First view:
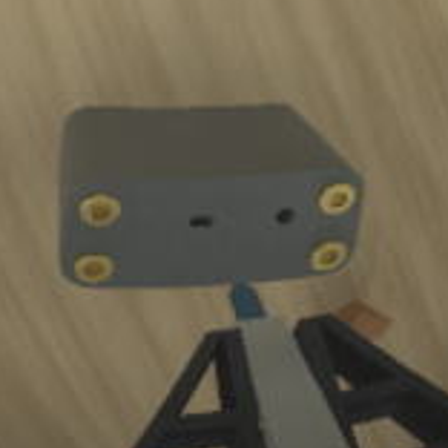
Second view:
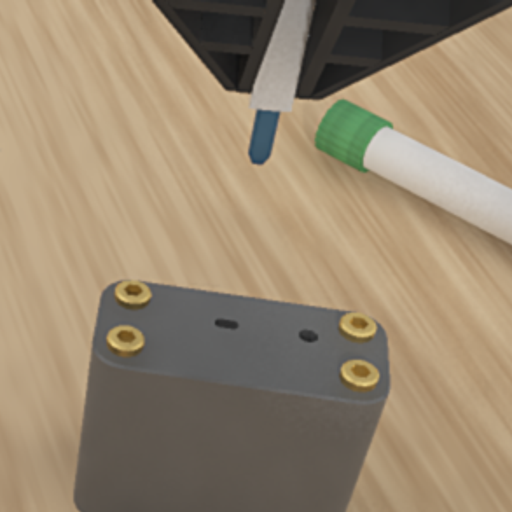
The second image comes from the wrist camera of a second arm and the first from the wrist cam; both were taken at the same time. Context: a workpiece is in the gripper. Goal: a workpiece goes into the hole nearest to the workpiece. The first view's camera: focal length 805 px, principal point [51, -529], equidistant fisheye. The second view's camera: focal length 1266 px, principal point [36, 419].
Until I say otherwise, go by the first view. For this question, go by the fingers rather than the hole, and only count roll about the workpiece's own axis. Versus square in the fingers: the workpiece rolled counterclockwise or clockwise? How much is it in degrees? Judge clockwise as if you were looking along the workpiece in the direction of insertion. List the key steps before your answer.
Across its tip, its midline runs from [232, 287] to [247, 285]
Square in the fingers, that would run from [232, 287] to [247, 285]
So it's rolled about 0°
So: 0 degrees
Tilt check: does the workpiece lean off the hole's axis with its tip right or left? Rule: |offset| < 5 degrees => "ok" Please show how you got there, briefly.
Tip at [239, 286]
20 mm back along its center line: [273, 369]
If it were straight, that would be at [276, 366]
The difference has a component of 3.9 px left
At about 9.45 px/mm, that's 3.9 / 9.45 = 0.4 mm
Its rear end leans asin(0.4 / 20) = 1° that way, so its tip points right
So: ok
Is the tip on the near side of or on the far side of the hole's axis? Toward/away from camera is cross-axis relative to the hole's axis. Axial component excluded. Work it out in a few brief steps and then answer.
The first view: tip at [239, 286], hole at [201, 221]
The second view: tip at [257, 162], hole at [226, 324]
Let g be the gap along the axis, d the offset away from the first view's camera, and s the offset to the right in the first view
s ≈ 1.3 mm
In the first view it looks 11.2 mm out along the axis: 0.49 g + 0.87 d - 0.01 s = 11.2
In the second view it looks 25.5 mm out along the axis: 0.76 g - 0.57 d + 0.31 s = 25.5
Solving: g = 30.0 mm, d = -4.0 mm
So: near side
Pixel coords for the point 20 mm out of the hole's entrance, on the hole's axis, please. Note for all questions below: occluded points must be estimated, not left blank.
[224, 277]
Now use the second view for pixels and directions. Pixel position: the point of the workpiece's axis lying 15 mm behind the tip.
[275, 78]
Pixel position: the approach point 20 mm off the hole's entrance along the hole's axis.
[247, 229]
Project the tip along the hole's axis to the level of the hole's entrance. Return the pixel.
[225, 307]
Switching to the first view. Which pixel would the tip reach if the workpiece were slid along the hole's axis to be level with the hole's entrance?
[201, 201]
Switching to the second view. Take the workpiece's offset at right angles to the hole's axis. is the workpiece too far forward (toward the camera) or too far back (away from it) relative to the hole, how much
too far back, 4.2 mm
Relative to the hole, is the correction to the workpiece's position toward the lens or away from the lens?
Toward the lens
